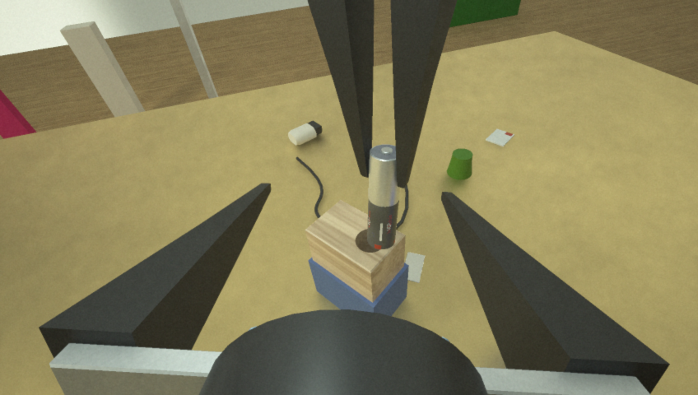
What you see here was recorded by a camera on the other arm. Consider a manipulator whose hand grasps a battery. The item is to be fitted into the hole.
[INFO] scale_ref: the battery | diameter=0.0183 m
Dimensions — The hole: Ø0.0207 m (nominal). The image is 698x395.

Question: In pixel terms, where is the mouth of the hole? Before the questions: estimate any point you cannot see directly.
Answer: x=370, y=240
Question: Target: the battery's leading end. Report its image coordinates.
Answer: x=381, y=239
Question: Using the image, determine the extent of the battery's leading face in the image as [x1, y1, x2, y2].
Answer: [367, 230, 395, 249]
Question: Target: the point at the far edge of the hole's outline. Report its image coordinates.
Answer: x=370, y=228
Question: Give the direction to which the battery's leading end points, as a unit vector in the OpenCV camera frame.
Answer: [0.01, 0.80, 0.60]
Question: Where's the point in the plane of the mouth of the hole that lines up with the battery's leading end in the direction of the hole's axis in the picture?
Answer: x=381, y=243
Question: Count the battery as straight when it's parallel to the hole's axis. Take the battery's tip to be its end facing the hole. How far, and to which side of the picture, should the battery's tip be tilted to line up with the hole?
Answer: 3.8° to the right
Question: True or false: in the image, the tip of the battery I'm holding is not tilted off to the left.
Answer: False
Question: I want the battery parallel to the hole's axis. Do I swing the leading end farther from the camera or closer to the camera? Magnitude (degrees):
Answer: Farther, 6.6°
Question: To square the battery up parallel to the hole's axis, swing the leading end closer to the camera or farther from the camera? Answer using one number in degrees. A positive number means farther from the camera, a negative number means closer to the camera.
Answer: 6.6
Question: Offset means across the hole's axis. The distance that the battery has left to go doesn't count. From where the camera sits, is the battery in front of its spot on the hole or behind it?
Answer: in front
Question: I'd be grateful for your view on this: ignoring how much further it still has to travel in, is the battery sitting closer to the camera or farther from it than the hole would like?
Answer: closer
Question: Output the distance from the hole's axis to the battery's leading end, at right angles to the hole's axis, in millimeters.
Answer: 7.7 mm
